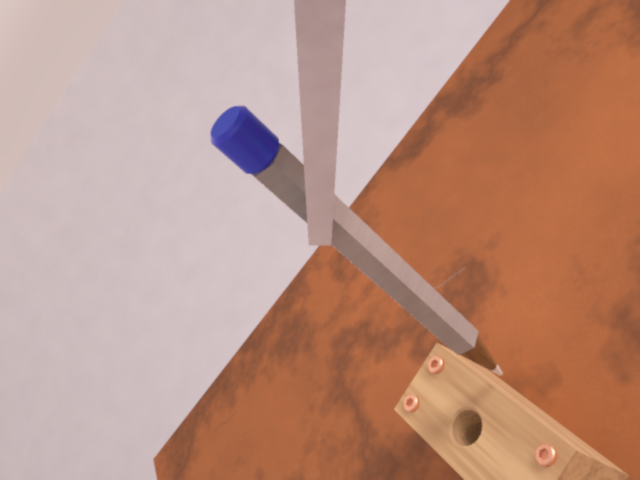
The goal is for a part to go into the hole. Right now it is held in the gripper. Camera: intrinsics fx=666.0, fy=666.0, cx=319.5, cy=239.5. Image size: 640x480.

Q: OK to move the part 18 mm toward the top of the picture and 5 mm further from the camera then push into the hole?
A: Not yet. That move goes the wrong way. Tilt the part's rear end 9 degrees toward the bottom of the picture and 3 degrees further from the camera, pivoting on its leading end. Shift the part 18 mm toward the bottom of the picture and 5 mm further from the camera. Then slide it straight in.
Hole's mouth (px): [465, 427]
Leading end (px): [501, 374]
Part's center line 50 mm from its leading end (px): [402, 283]
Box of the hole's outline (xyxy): [450, 409, 480, 445]
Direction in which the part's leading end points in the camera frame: [0.62, 0.54, 0.56]
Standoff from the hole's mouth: 2 mm
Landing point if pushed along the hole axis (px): [504, 375]
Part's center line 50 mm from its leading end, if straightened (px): [380, 309]
